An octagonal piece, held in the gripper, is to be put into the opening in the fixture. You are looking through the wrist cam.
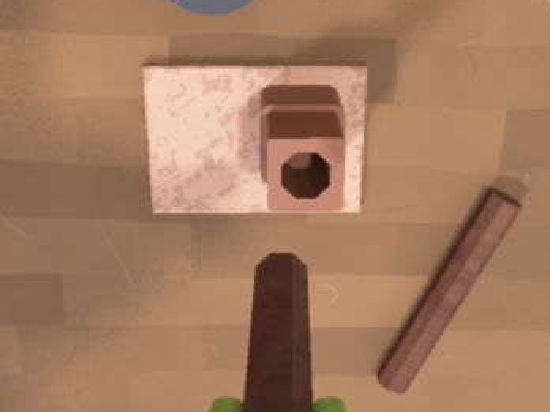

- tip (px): (281, 276)
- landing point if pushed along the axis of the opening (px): (278, 202)
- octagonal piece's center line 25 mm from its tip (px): (280, 326)
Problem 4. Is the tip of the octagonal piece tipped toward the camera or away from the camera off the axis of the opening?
away
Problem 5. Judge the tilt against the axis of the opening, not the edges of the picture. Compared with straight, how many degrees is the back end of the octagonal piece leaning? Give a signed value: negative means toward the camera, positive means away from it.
-3°
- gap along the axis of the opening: 45 mm
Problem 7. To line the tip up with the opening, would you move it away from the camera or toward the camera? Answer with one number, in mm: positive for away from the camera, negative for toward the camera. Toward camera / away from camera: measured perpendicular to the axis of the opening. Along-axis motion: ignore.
-7
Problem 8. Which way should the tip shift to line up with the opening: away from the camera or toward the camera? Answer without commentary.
toward
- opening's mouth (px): (305, 175)
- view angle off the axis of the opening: 21 degrees
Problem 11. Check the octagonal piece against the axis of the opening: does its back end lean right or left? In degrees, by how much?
1 degree left
